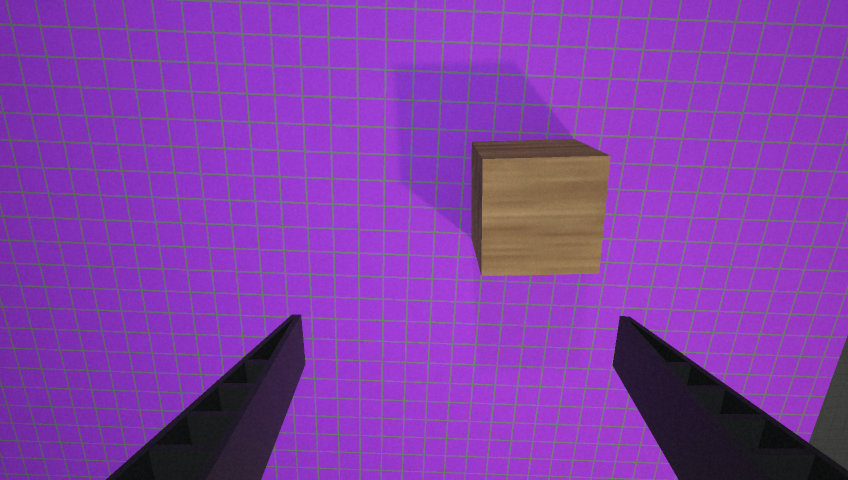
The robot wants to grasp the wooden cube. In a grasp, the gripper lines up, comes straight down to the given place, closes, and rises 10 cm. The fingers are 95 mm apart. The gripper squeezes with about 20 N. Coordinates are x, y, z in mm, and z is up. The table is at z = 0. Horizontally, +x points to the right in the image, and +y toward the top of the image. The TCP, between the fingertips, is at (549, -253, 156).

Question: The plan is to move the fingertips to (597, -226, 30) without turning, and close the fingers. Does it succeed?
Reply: Yes

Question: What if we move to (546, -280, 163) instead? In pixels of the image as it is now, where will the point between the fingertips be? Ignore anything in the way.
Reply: (450, 427)

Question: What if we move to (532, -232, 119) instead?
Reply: (408, 234)
